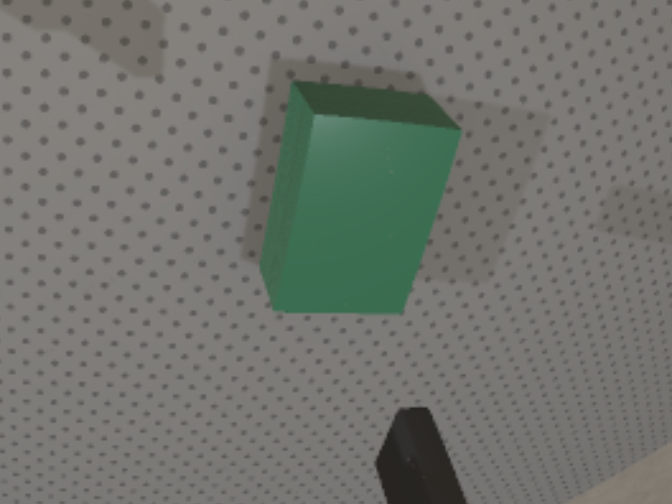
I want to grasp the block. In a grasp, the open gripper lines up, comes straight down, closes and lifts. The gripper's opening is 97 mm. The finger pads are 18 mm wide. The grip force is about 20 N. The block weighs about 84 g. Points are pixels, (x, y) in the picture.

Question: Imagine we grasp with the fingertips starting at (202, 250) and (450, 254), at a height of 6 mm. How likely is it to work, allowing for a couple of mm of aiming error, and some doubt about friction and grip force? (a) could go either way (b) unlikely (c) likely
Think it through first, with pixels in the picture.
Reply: Way in: clear.
The fingers overlap it by 20 mm from their tips.
Width at the pads: 48 mm
Once gripped, the pads press on it head-on.
Weight: about 84 g
Center of mass: (353, 203), 25 mm horizontally from the middle of where it's gripped
The pads can hold that.
Answer: c
